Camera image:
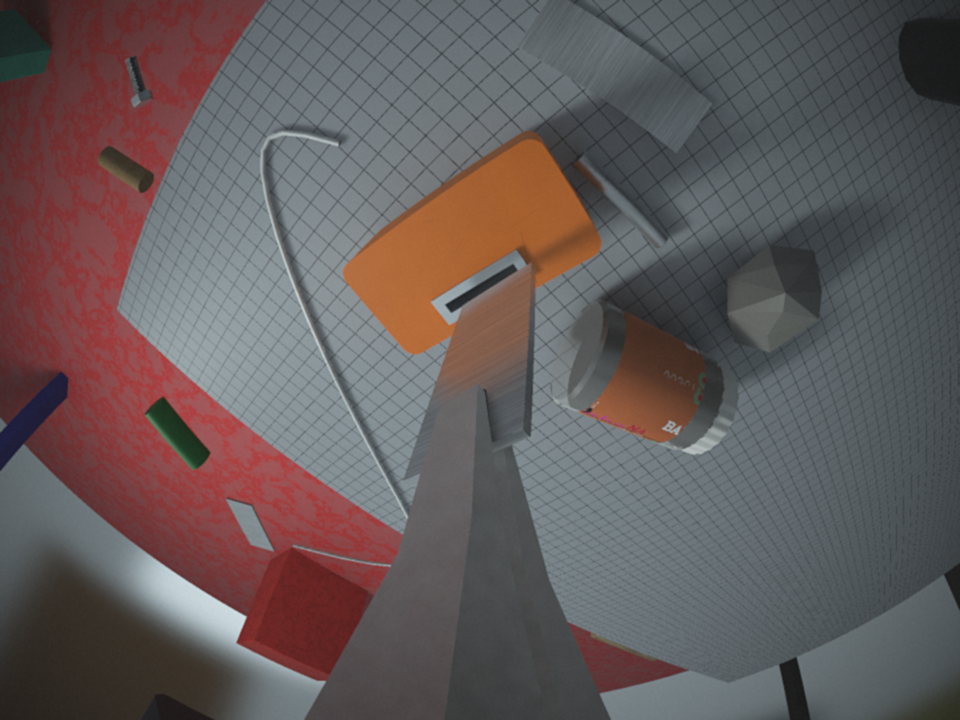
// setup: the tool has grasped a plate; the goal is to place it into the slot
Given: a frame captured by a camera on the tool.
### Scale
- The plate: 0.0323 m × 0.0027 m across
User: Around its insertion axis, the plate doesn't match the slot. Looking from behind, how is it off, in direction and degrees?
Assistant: Counter-clockwise by 2.2°
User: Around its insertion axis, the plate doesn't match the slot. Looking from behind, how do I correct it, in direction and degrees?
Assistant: Clockwise by 2.2°
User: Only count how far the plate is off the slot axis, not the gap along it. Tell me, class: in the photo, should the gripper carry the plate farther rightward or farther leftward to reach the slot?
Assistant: It should carry it farther leftward.
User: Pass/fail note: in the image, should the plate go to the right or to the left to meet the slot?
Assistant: To the left
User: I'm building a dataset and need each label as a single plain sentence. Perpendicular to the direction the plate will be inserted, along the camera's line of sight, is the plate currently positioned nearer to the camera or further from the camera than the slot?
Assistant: It is positioned nearer to the camera.
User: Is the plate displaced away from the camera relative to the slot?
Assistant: No
